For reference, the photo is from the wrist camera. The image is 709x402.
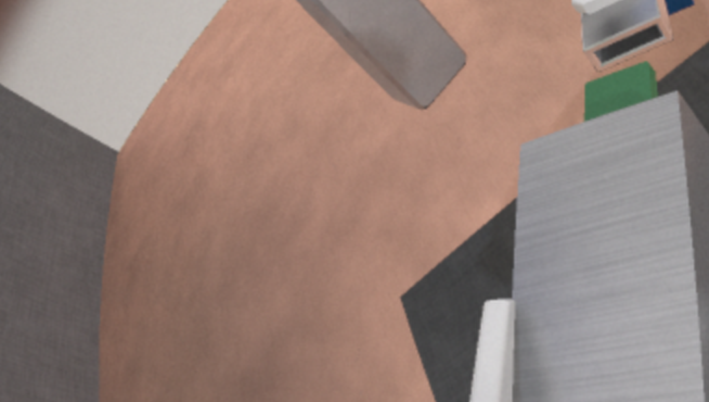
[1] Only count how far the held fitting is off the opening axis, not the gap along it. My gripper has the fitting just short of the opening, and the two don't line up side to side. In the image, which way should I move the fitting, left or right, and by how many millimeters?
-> Right, 2.3 mm

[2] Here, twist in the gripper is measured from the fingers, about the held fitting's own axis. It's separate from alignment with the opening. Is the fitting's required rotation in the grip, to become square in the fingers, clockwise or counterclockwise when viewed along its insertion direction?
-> Clockwise

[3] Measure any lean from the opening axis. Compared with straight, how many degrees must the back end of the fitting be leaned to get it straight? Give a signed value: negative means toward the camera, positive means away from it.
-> -11°

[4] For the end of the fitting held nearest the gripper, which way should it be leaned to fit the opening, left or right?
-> right
